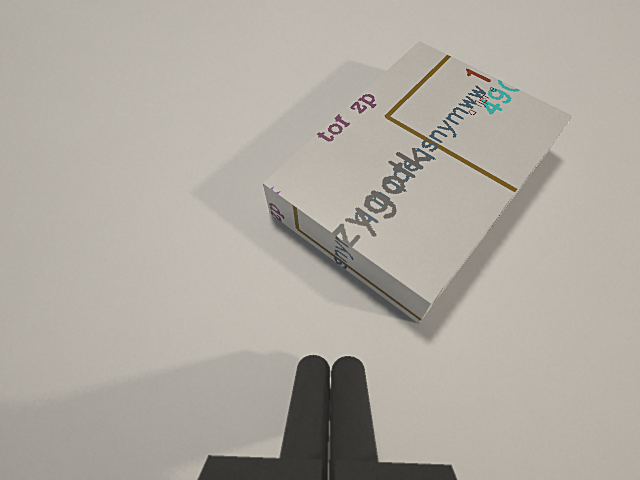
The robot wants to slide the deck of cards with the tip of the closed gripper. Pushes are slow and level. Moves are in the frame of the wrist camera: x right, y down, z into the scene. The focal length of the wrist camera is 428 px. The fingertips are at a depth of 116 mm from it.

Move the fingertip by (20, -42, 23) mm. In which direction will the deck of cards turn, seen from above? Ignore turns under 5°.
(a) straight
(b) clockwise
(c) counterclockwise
a

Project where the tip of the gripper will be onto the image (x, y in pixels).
(390, 230)

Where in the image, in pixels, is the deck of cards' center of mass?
(419, 165)
